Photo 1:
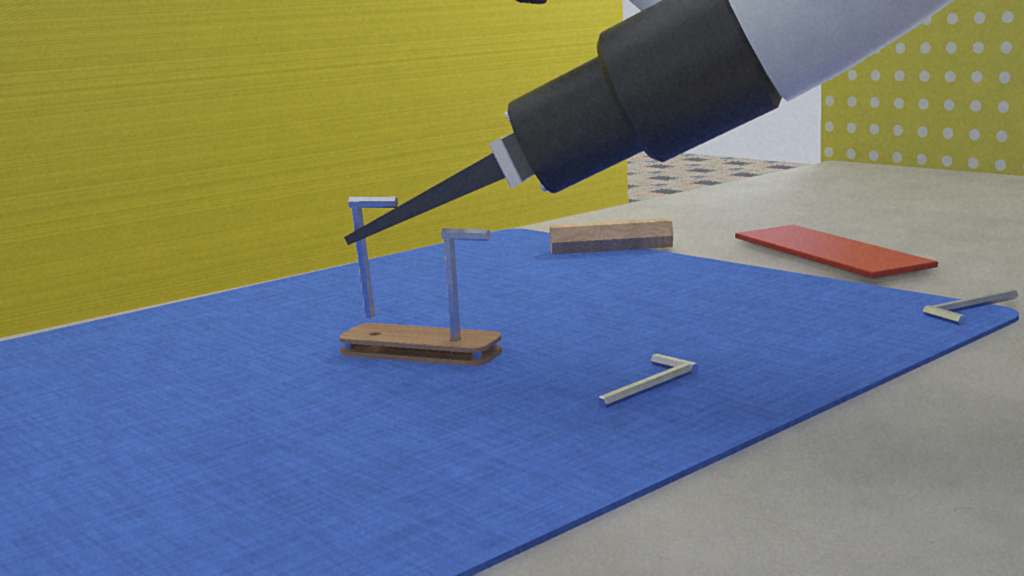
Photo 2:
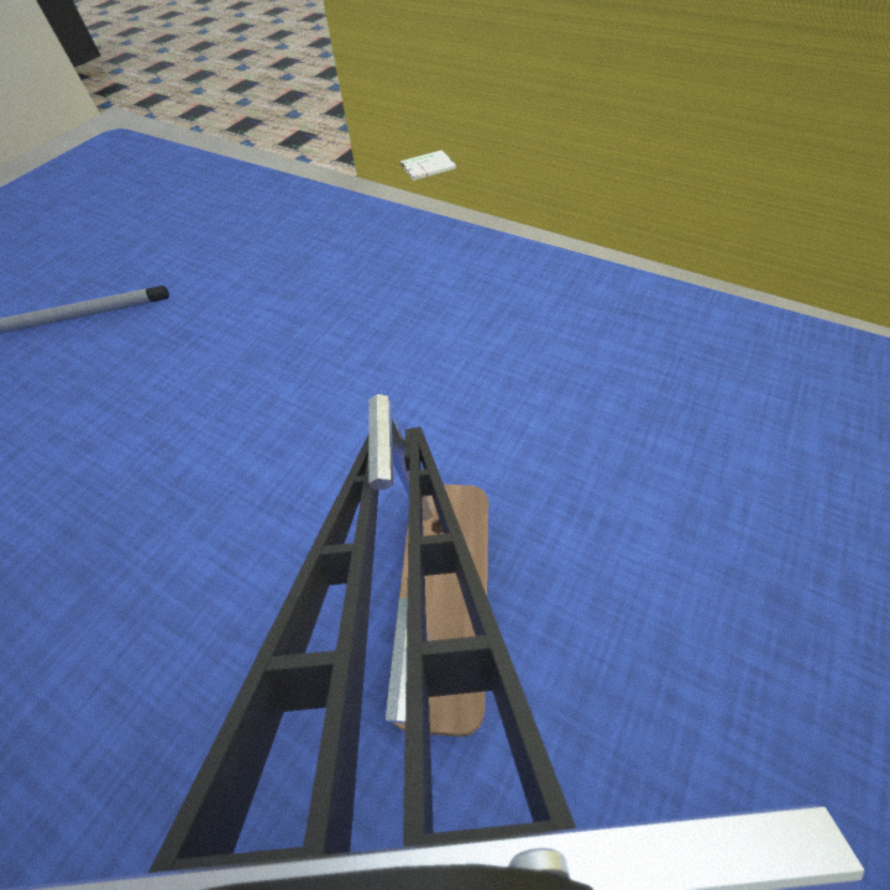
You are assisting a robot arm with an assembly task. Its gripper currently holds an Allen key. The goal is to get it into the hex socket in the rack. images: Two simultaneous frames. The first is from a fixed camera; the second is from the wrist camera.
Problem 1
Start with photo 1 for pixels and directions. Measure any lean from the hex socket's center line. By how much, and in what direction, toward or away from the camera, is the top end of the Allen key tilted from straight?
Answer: 5.9° toward the camera

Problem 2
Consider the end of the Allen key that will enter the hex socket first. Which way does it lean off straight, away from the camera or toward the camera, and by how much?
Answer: Away from the camera, 5.9°

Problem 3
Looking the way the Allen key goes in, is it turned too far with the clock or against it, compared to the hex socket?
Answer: Against it

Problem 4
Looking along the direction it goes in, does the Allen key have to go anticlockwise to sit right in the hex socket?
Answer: No

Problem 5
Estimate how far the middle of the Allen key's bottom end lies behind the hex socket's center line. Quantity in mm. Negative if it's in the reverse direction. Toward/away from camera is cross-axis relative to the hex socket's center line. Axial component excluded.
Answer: -3.5

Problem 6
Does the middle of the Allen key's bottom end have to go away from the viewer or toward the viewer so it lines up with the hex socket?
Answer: away

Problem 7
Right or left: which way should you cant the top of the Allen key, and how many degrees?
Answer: Right, 2.2 degrees

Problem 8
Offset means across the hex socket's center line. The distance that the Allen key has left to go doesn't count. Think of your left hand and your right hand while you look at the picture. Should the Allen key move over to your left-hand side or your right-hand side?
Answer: It should move over to the right-hand side.
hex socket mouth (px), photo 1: (374, 333)
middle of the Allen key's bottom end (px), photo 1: (370, 316)
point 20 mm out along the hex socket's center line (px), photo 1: (371, 295)
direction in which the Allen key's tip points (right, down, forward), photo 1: [0.08, 0.94, 0.34]
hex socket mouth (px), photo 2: (438, 525)
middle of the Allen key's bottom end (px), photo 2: (426, 514)
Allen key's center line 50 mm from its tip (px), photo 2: (390, 433)
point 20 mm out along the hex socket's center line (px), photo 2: (435, 500)
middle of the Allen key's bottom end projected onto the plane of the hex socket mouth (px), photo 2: (428, 526)
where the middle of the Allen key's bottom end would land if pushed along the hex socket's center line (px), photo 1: (371, 335)

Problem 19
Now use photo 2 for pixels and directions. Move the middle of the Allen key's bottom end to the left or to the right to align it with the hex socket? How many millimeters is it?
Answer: right, 3.8 mm

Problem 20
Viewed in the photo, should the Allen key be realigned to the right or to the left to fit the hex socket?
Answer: Right
